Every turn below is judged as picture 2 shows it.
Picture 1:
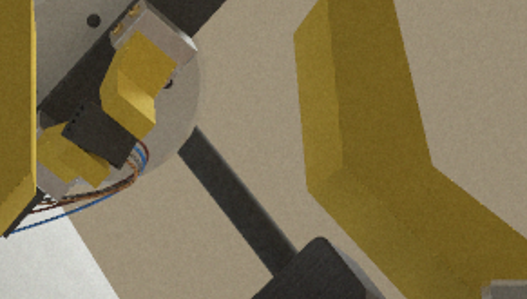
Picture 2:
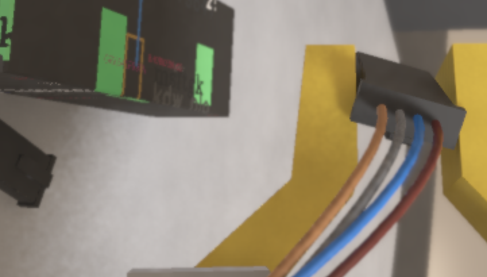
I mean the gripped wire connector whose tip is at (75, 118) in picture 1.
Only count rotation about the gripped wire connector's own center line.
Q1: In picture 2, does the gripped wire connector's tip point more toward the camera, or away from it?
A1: away
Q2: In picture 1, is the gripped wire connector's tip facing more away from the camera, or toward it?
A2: toward
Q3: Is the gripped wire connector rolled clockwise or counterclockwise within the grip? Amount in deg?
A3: clockwise, 17°
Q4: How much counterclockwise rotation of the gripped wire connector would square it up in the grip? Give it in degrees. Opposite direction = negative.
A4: 17
